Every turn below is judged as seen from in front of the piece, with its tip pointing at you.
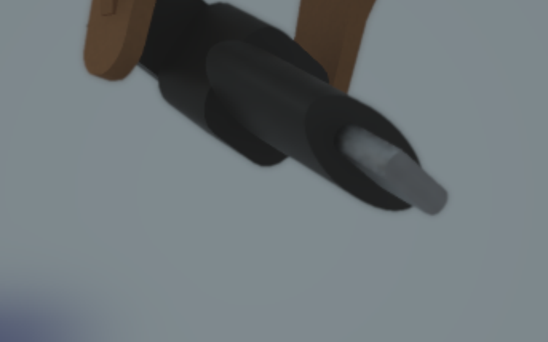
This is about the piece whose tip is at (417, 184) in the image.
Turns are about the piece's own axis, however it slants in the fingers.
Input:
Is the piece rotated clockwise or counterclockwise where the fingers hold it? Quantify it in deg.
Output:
clockwise, 15 degrees
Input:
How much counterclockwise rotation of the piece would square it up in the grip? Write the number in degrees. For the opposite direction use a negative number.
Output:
15
